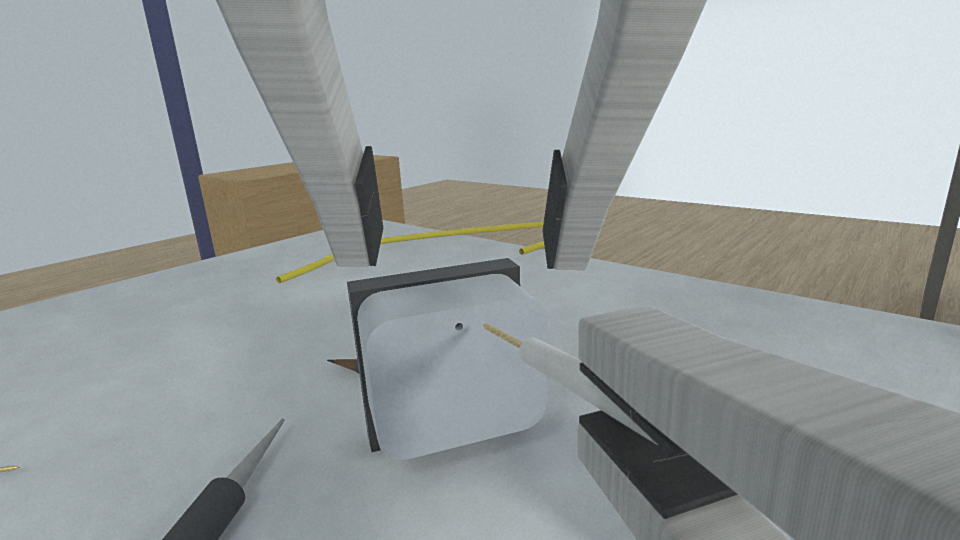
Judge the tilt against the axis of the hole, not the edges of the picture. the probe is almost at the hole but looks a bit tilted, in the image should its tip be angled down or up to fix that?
its tip should be angled up.
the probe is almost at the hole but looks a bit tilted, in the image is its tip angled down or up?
its tip is angled down.
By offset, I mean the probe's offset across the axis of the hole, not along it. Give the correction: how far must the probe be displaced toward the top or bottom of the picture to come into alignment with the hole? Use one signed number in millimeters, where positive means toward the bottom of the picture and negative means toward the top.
+3.0 mm
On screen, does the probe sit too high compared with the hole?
Yes
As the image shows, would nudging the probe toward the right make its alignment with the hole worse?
Yes
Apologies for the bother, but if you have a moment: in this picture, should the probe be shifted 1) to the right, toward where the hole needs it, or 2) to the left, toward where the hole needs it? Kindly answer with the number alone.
2
